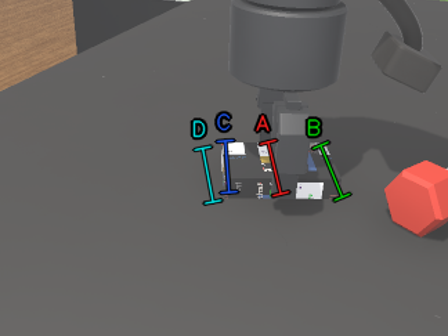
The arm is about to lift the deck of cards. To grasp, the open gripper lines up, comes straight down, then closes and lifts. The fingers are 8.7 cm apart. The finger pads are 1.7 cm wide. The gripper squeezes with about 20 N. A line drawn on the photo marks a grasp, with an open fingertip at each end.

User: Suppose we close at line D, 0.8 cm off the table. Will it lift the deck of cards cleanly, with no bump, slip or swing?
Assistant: No
